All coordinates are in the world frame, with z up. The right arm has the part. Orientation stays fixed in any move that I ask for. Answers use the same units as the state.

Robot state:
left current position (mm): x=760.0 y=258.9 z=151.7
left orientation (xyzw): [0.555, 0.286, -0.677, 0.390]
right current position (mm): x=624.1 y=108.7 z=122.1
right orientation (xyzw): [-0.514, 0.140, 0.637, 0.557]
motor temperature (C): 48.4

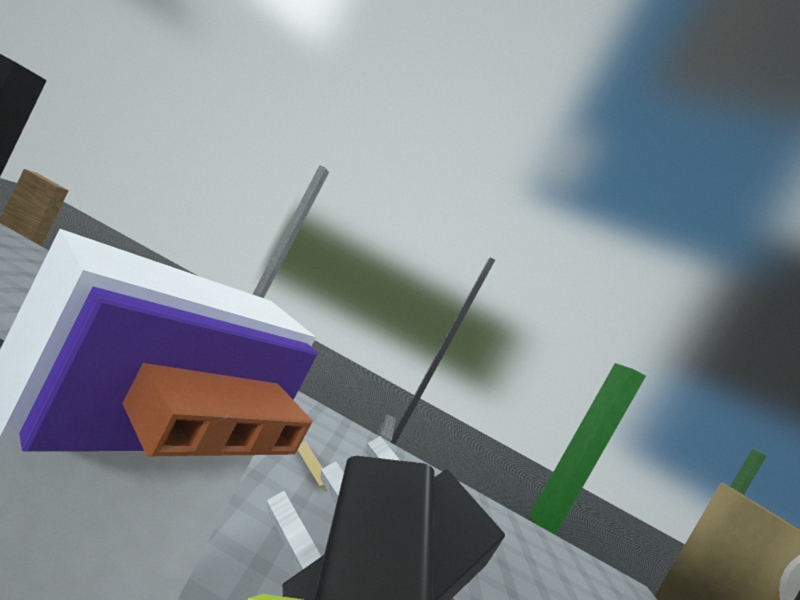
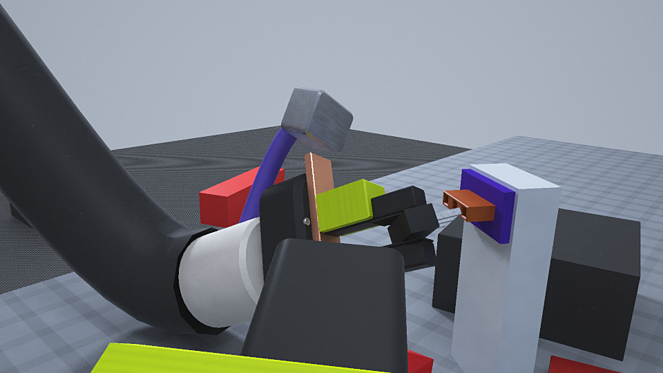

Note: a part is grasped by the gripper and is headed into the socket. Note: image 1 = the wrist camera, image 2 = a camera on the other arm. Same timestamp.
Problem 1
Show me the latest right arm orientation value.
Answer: [-0.514, 0.140, 0.637, 0.557]
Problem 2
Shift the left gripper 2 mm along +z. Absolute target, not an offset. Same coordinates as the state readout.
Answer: x=760.0 y=258.9 z=153.7
